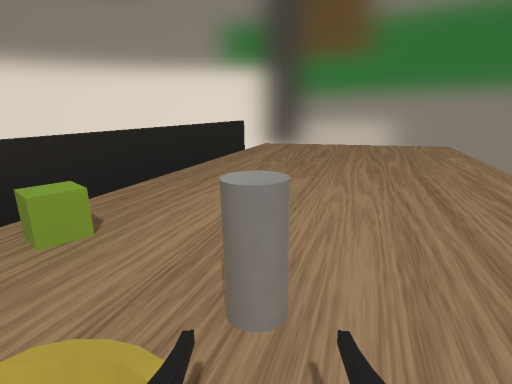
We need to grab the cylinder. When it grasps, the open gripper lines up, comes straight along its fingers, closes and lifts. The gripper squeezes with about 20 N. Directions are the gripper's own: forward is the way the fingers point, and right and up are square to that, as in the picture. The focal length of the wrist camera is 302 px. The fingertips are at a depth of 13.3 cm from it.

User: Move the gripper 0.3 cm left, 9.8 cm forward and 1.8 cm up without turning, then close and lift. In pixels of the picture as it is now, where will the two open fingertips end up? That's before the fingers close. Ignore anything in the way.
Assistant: (217, 220) and (302, 220)

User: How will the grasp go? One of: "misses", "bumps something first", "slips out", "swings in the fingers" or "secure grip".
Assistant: secure grip

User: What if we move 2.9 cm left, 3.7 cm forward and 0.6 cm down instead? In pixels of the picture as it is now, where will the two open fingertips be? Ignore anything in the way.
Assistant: (158, 298) and (268, 298)

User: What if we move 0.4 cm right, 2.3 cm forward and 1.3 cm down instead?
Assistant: (214, 326) and (334, 327)

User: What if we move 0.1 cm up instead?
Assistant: (194, 334) and (337, 335)

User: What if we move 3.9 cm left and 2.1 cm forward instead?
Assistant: (127, 306) and (249, 306)
